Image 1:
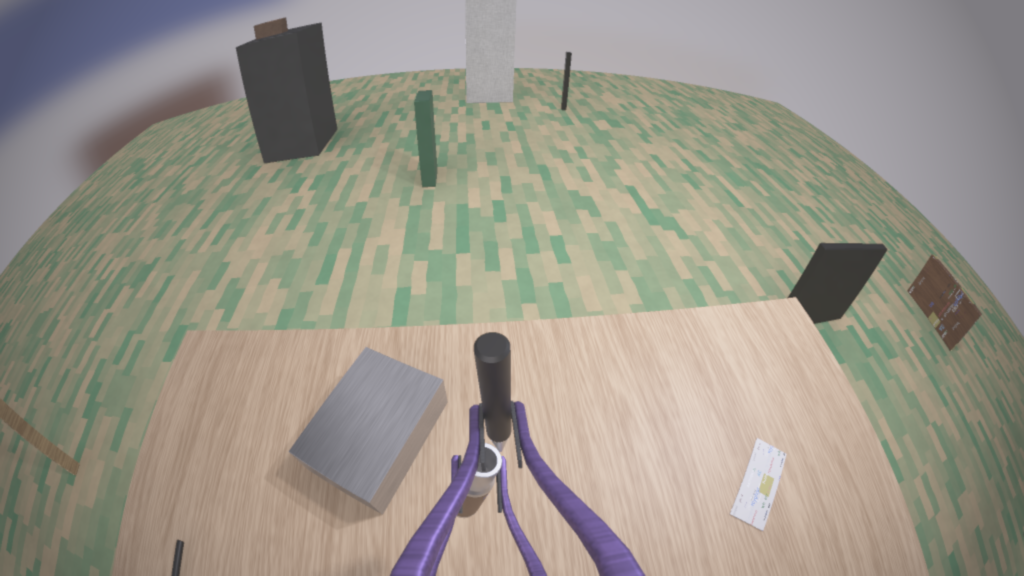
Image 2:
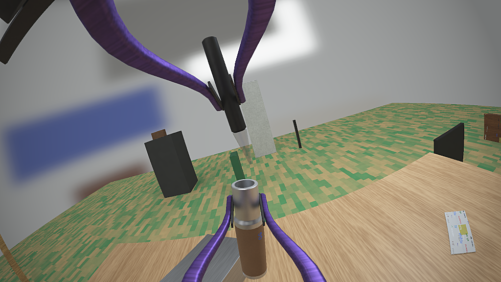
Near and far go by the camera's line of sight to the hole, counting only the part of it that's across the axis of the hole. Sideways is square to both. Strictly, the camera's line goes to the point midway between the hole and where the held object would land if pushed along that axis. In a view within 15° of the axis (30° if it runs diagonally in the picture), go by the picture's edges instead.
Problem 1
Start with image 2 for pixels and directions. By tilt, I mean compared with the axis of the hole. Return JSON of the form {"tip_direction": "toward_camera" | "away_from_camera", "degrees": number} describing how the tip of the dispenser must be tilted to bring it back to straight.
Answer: {"tip_direction": "toward_camera", "degrees": 3}

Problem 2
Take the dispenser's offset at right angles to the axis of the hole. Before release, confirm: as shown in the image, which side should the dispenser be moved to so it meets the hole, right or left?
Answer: Left

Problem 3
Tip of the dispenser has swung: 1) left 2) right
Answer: 2
